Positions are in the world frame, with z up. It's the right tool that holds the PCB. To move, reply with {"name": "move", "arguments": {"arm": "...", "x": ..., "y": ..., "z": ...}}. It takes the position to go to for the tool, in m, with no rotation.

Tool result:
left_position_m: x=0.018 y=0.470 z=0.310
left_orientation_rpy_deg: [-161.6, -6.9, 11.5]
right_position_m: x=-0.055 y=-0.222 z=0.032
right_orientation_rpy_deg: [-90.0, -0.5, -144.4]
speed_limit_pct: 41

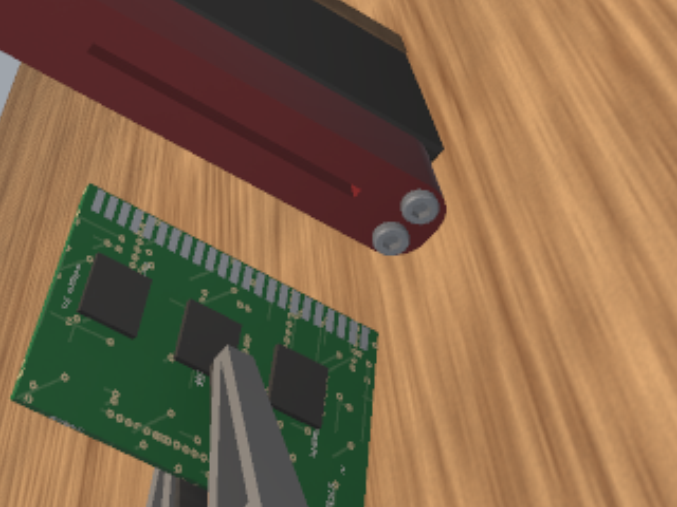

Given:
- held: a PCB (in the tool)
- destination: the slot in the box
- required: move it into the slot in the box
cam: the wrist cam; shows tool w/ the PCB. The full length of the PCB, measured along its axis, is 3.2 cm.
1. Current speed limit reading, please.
41%

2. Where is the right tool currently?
x=-0.055 y=-0.222 z=0.032
